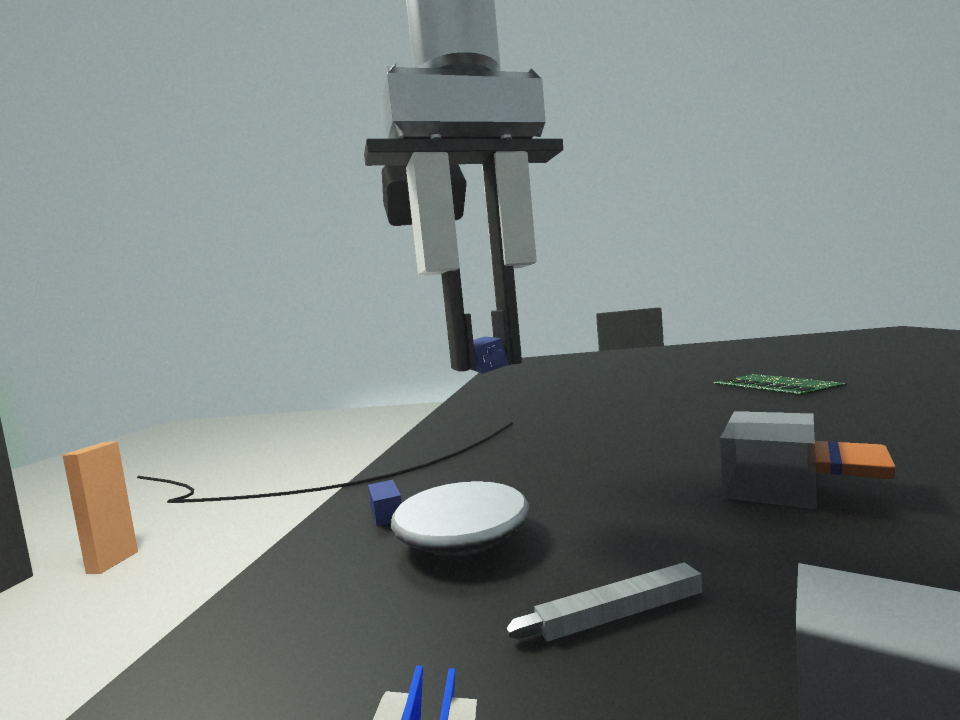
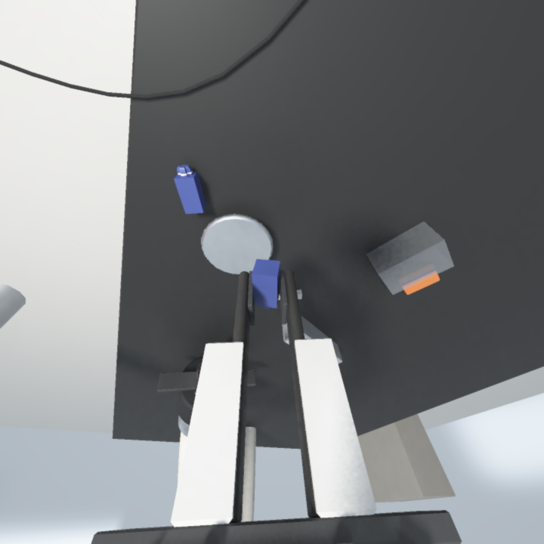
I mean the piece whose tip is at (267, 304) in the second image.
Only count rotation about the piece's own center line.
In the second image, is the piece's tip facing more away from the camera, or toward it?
away
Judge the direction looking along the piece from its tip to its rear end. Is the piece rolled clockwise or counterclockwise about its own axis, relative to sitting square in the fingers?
counterclockwise
